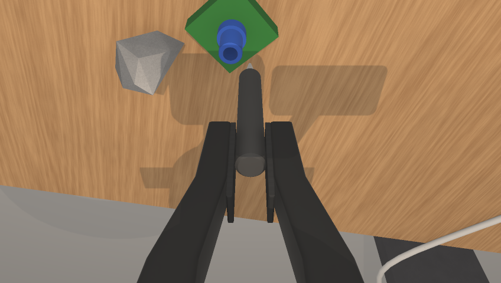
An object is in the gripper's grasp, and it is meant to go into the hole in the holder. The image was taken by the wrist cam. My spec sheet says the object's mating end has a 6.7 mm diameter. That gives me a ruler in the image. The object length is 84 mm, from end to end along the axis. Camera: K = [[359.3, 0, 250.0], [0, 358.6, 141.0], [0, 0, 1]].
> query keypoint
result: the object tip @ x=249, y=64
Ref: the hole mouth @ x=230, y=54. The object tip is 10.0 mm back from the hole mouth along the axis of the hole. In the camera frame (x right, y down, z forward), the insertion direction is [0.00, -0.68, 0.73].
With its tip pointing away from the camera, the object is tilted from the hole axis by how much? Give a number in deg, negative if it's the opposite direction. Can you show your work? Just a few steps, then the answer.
If it were straight, the object would be seen about 31° from end-on
It's seen about 24° from end-on
Its tail end leans 31 - 24 = 7° toward the camera, so its tip points away from the camera
=> 7
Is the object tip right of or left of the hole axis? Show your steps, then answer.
Tip at x=249, y=64, hole at x=230, y=54
Gap along the axis ≈ 10.0 mm
Pushed straight in, it lands at x=249, y=54
Its miss has a component of 19.5 px right
Scale that way ≈ 1.82 px/mm
Offset = 19.5 / 1.82 = 10.7 mm
=> right
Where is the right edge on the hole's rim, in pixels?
x=237, y=54
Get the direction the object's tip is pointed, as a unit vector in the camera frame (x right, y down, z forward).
[0.00, -0.59, 0.80]
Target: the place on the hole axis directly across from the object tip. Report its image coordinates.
x=229, y=63
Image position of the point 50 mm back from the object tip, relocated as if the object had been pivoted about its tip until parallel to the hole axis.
x=249, y=125
